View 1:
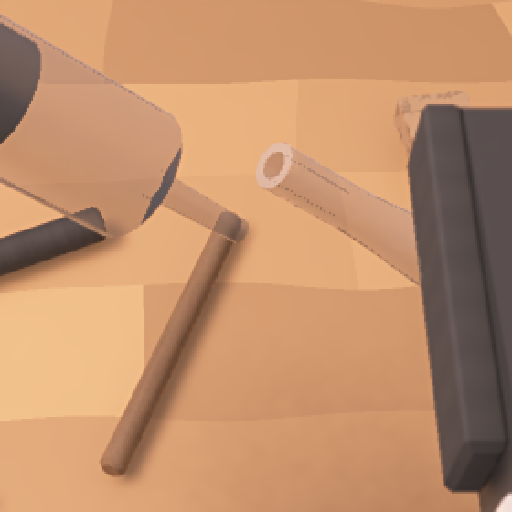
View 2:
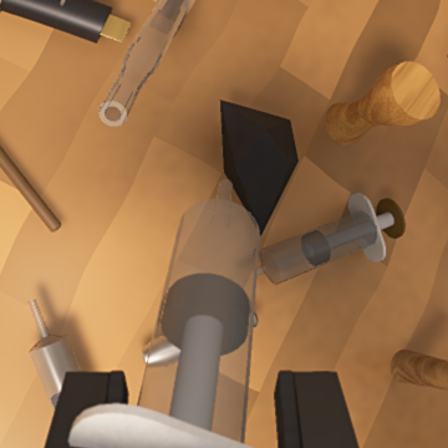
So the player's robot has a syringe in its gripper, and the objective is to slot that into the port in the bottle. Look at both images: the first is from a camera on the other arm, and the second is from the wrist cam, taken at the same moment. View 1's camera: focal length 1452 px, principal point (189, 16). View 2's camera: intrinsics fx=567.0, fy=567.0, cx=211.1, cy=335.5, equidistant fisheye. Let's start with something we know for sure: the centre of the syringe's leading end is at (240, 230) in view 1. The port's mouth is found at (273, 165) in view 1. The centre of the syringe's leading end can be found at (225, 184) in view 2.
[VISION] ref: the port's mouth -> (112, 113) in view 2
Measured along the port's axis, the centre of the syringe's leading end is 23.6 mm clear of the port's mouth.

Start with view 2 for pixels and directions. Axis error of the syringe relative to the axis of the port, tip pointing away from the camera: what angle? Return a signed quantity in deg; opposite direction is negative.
0.5
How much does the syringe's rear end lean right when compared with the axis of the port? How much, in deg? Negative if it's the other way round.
-0.6
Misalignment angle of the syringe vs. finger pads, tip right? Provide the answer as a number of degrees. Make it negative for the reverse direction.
6.5
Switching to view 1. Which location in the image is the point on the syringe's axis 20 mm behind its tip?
(126, 168)
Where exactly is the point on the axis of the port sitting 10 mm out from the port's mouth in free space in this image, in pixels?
(229, 139)
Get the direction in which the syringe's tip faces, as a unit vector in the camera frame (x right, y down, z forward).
[0.72, 0.46, 0.52]
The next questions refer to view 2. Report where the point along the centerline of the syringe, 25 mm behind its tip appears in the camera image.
(215, 252)
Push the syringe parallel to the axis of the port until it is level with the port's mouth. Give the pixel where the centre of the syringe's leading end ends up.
(232, 136)
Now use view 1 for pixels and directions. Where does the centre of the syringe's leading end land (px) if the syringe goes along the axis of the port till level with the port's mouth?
(359, 294)
